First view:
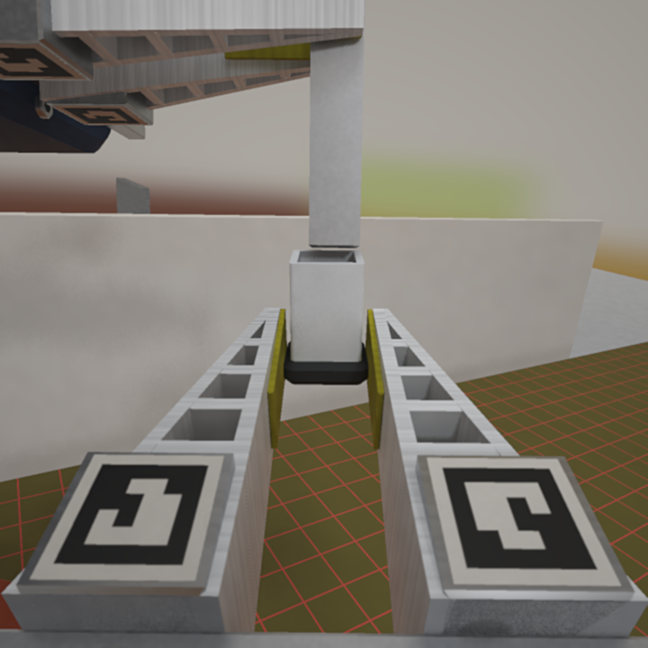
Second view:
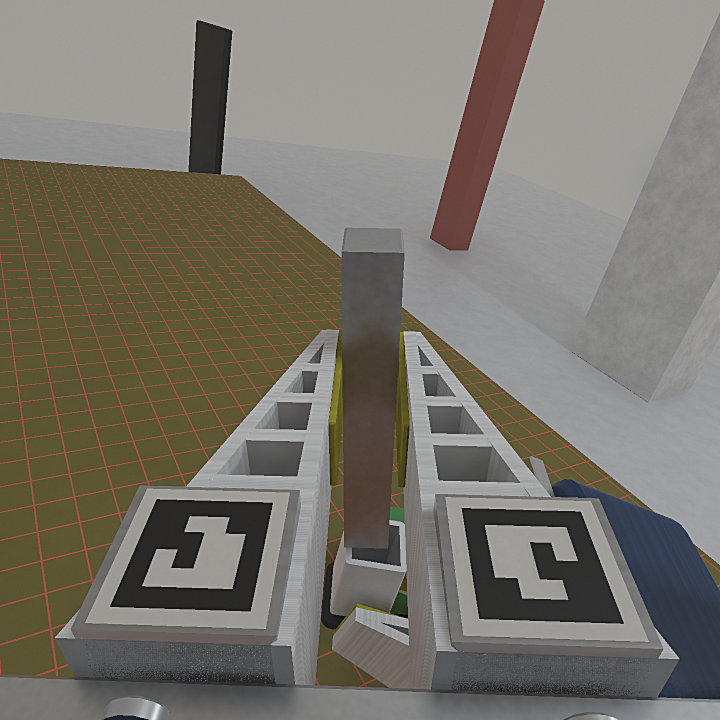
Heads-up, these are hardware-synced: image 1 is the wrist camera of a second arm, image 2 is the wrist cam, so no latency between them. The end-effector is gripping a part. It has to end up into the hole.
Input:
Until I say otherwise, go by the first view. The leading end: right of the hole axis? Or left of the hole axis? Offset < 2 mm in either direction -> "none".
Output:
none
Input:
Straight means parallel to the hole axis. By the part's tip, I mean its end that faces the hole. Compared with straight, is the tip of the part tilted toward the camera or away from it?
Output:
The tip is tilted 11.2° toward the camera.
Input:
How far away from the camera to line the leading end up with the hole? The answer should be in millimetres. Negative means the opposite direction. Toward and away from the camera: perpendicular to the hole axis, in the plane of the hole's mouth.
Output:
-2.6
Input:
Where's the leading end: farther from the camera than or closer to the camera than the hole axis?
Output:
farther
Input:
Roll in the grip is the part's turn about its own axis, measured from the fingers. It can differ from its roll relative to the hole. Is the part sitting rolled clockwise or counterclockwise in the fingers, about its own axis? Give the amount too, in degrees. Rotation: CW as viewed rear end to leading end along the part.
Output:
0.0°
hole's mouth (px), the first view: x=326, y=256
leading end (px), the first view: x=333, y=247
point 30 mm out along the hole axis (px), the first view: x=328, y=87
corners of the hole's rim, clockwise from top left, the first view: x=300, y=251, x=353, y=251, x=356, y=262, x=296, y=262
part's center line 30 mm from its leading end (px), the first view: x=336, y=88
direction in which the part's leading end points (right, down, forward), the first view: [-0.01, 0.99, 0.13]
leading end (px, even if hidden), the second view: x=366, y=531
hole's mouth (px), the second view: x=376, y=541
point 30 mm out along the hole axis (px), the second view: x=409, y=444
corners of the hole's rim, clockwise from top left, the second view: x=353, y=518, x=399, y=526, x=400, y=566, x=351, y=558
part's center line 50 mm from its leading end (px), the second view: x=370, y=342
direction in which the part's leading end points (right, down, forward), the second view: [-0.01, 0.84, 0.55]
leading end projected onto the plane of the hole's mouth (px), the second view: x=365, y=535
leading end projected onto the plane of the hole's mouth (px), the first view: x=333, y=254
